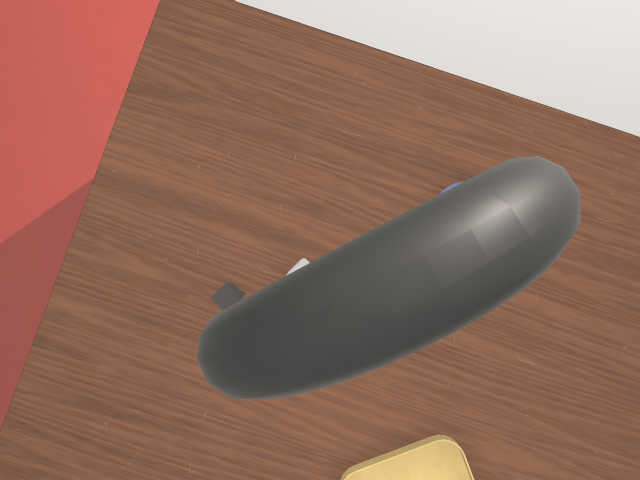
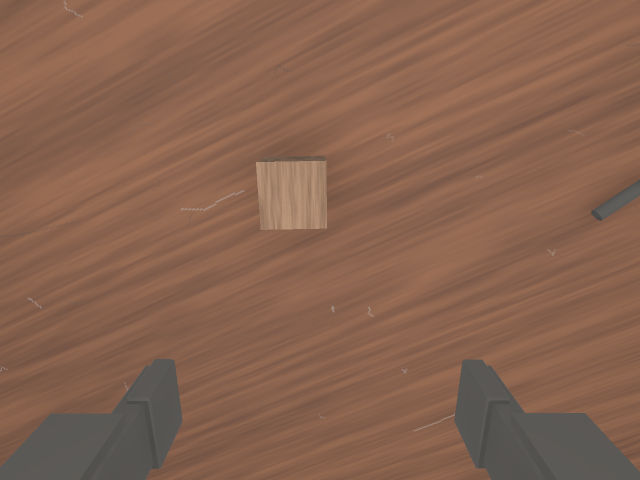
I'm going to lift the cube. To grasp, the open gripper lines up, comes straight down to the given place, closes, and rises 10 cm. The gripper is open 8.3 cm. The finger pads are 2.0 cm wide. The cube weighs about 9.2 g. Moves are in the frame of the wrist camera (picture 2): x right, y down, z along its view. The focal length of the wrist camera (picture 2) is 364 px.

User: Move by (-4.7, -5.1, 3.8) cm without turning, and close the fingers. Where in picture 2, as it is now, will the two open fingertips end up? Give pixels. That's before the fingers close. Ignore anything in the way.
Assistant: (98, 225) and (305, 226)

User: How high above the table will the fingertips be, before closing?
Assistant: 1.4 cm

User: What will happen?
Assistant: A finger hits the cube on the way in.

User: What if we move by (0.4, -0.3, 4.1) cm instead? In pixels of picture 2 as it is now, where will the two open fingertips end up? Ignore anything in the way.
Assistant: (228, 343) and (430, 343)

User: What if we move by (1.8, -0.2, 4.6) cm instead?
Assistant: (263, 340) and (459, 340)

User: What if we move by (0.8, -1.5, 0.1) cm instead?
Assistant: (207, 340) and (482, 340)

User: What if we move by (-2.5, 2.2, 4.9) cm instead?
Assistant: (164, 395) and (356, 395)

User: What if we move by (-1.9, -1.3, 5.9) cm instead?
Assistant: (188, 308) and (368, 308)

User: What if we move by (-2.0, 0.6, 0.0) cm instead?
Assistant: (112, 412) and (390, 412)

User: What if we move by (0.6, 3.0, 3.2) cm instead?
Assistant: (228, 433) and (442, 433)
